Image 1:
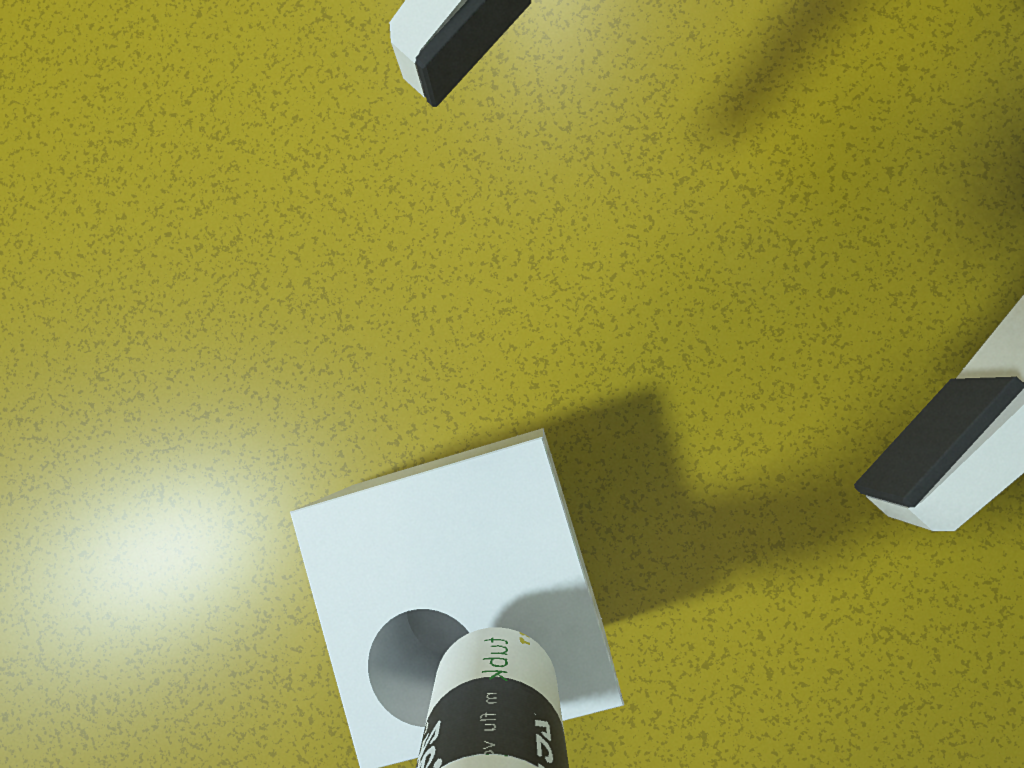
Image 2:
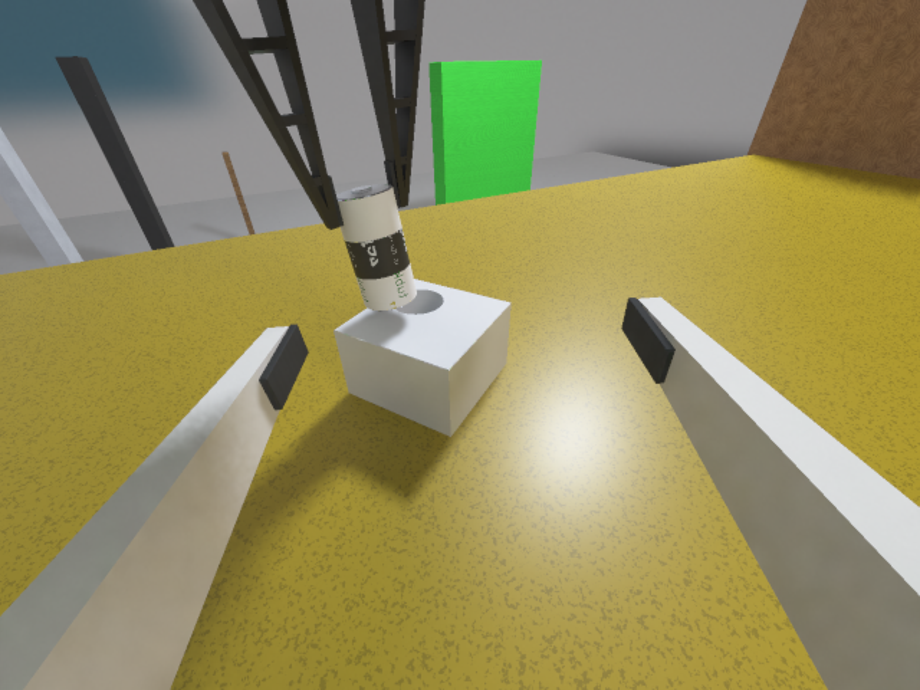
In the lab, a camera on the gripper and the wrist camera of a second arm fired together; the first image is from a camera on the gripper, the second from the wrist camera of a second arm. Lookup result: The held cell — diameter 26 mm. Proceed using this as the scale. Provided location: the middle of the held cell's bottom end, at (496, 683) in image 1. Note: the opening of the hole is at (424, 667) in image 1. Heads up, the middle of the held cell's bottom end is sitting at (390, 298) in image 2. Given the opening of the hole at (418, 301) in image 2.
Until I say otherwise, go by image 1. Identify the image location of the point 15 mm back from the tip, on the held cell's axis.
(494, 739)
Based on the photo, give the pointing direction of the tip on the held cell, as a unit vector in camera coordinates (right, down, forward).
[0.01, -0.09, 1.00]
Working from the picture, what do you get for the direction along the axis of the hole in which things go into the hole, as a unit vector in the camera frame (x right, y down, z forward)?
[0.08, 0.03, 1.00]
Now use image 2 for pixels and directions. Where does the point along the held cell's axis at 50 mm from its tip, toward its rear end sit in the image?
(361, 191)
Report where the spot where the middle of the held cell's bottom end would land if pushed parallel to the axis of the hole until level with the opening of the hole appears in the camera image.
(393, 315)
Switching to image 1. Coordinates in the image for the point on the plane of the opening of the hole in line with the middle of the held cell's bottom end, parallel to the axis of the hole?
(500, 661)
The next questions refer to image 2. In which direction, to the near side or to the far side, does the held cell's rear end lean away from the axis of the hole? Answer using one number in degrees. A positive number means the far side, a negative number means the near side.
3
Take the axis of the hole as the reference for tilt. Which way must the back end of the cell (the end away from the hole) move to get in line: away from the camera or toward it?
Toward it
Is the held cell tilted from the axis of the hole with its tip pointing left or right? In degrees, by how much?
Right, 7°
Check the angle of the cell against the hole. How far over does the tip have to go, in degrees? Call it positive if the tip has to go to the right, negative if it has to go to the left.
-7°
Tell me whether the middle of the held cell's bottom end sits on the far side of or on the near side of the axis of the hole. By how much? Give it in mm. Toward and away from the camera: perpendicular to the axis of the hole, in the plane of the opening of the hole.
Near side, 12.1 mm
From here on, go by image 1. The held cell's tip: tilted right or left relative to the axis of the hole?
Left
